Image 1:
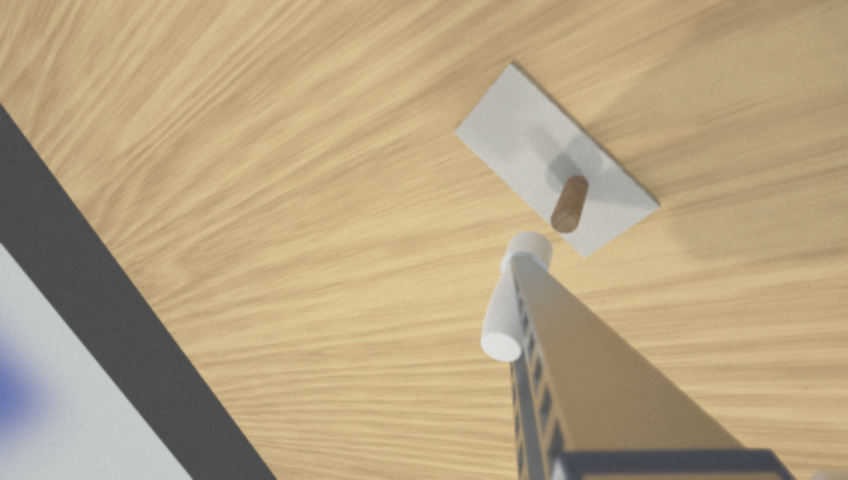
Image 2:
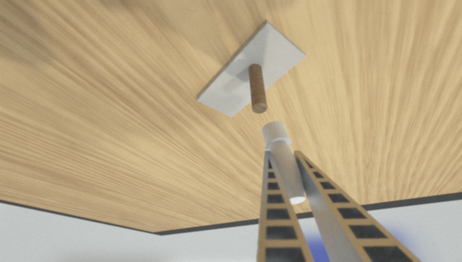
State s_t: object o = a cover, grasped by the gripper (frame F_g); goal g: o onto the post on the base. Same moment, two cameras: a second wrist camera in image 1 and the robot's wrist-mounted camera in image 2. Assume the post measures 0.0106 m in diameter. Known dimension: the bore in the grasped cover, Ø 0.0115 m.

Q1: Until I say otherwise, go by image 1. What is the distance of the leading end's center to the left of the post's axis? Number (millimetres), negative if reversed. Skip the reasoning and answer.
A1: +7.7
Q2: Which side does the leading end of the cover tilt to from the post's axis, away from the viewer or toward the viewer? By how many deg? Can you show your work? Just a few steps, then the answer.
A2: If it were straight, the cover would be seen about 30° from end-on
It's seen about 35° from end-on
Its back end leans 35 - 30 = 5° away from the viewer, so its leading end points toward the viewer
Answer: 5° toward
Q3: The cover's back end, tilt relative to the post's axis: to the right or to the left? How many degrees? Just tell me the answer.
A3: 4° right
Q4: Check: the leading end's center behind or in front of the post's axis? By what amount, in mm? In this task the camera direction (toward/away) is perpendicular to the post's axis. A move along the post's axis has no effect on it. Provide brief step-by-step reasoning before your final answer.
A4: Image 1: leading end at (530,249), post at (564,222)
Image 2: leading end at (273,128), post at (259,110)
Let g be the gap along the axis, d the offset away from image 1's camera, and s the offset to the right in image 1
s ≈ -7.7 mm
In image 1 it looks 13.4 mm out along the axis: 0.42 g + 0.91 d + 0.05 s = 13.4
In image 2 it looks 14.0 mm out along the axis: 0.76 g + 0.24 d - 0.6 s = 14.0
Solving: g = 8.8 mm, d = 11.1 mm
Answer: 11.1 mm behind
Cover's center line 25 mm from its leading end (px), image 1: (517,290)
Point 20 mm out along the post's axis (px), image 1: (555,246)
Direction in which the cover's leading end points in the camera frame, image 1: [0.38, -0.54, 0.75]
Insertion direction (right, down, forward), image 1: [0.43, -0.44, 0.79]
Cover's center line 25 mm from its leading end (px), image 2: (282,160)
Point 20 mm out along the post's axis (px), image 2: (262,134)
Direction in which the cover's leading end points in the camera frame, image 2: [-0.12, -0.78, 0.61]
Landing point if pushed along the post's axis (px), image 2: (271,118)
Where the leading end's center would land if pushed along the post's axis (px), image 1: (535,239)
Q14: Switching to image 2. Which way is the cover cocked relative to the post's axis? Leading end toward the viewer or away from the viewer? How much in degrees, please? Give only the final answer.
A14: 1° away
